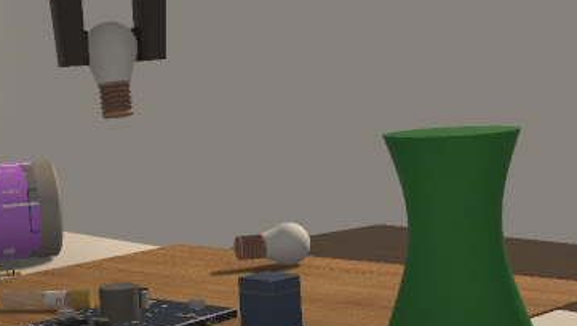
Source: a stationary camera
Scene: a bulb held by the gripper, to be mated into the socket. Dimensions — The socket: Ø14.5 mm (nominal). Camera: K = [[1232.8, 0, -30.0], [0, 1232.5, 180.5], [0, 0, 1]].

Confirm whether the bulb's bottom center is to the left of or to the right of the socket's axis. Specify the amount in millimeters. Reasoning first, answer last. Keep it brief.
Bottom at [117, 116], socket at [118, 286]
Gap along the axis ≈ 77.2 mm
Pushed straight in, it lands at [129, 294]
Its miss has a component of 10.9 px to the right
Scale that way ≈ 2.28 px/mm
Offset = 10.9 / 2.28 = 4.8 mm
Answer: 4.8 mm right

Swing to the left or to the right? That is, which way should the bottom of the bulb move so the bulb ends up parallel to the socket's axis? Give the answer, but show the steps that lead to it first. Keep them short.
Bottom at [117, 116]
30 mm back along its center line: [109, 47]
If it were straight, that would be at [113, 45]
The difference has a component of 3.3 px to the left
At about 2.36 px/mm, that's 3.3 / 2.36 = 1.4 mm
Its top leans asin(1.4 / 30) = 3° that way, so its bottom points to the right
Answer: Left

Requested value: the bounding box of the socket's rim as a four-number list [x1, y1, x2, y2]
[102, 283, 134, 289]

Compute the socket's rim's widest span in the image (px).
32

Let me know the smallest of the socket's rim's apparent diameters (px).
6

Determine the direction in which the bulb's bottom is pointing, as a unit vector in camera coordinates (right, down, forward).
[0.10, 0.99, -0.09]
